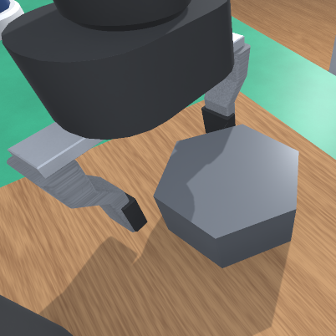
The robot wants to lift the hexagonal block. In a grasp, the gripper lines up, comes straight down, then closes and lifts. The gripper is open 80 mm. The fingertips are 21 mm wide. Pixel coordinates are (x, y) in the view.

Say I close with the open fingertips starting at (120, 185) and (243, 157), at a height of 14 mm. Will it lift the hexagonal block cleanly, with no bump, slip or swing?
No.
